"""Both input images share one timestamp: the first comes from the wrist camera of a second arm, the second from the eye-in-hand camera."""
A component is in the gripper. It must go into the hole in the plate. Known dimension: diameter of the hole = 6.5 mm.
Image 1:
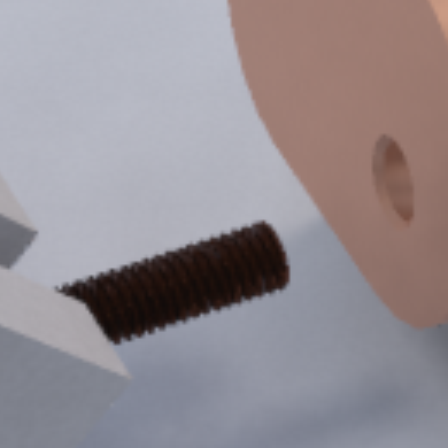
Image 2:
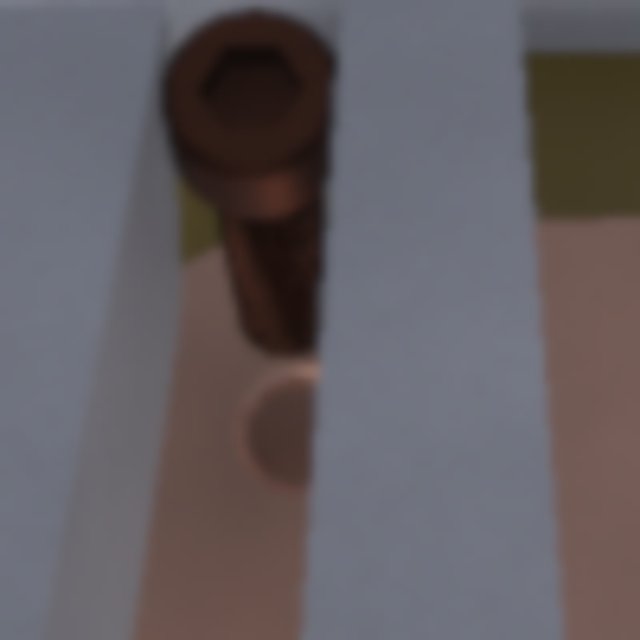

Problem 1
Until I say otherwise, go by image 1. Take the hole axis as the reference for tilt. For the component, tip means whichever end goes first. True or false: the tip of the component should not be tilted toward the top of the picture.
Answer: True
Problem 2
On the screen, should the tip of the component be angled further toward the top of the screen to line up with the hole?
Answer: No
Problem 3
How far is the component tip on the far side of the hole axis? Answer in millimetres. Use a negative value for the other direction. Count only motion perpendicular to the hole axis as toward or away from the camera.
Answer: 2
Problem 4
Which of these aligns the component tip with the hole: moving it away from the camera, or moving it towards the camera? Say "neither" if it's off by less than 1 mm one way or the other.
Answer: Towards
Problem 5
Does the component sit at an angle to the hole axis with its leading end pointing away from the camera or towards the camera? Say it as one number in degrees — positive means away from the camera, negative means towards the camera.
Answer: 1
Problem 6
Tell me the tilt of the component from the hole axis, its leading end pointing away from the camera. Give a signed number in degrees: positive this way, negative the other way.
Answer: 1
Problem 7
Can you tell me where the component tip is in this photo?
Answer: (274, 254)
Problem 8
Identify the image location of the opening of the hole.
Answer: (392, 183)
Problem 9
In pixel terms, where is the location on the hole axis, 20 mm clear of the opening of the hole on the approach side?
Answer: (163, 232)
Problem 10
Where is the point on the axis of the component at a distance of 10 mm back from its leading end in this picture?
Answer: (161, 291)
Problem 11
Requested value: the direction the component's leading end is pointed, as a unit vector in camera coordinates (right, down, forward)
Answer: [0.87, -0.35, 0.35]
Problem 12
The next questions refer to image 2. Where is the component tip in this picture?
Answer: (288, 311)
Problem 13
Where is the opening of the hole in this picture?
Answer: (300, 428)
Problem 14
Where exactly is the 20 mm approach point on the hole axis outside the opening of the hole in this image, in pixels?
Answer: (305, 336)
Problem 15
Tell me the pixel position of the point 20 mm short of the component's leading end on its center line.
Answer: (266, 183)
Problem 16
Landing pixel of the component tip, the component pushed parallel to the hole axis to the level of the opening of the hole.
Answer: (285, 362)
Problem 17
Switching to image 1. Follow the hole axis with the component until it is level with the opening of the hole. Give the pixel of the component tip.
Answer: (392, 228)
